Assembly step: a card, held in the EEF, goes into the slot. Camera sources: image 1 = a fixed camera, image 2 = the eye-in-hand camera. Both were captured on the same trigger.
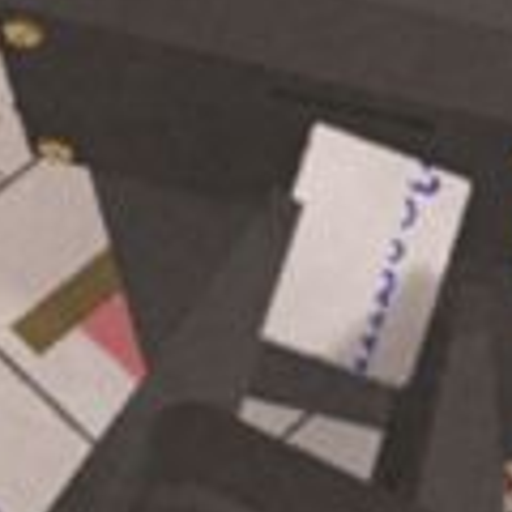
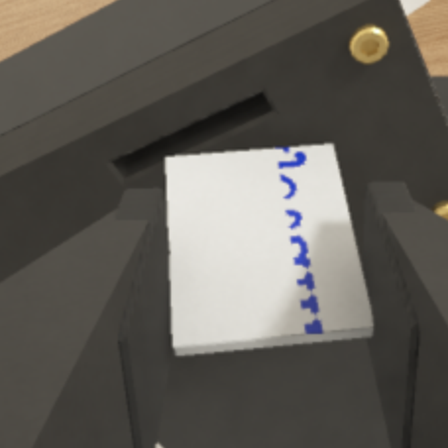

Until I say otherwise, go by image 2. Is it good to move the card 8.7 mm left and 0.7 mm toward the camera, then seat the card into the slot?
Not yet. Swing the card's back end 6° left and 11° toward the camera, pivoting on its leading end. Roll it 26° counterclockwise, as seen from its back end. Then make that move, and slide it straight in.
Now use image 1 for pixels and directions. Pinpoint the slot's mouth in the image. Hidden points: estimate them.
(348, 111)
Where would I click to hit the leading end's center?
(393, 154)
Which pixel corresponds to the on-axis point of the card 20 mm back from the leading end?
(352, 281)
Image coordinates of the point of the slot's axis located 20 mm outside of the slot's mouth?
(304, 227)
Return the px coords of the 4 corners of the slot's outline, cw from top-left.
(263, 85), (432, 125), (433, 137), (266, 98)
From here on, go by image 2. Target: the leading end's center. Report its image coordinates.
(250, 155)
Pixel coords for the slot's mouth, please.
(190, 139)
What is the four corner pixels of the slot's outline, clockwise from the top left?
(110, 164), (262, 93), (273, 112), (123, 181)
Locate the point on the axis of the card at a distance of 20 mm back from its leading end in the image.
(264, 263)
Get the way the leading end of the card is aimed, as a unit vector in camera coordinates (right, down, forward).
[-0.12, -0.78, 0.61]
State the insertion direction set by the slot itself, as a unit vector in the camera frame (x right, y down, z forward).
[-0.04, -0.65, 0.76]
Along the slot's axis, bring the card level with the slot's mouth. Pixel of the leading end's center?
(249, 146)
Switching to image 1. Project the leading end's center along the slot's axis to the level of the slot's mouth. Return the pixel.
(398, 141)
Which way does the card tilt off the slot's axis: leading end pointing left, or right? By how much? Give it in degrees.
3° left
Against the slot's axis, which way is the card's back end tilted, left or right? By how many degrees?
3° right
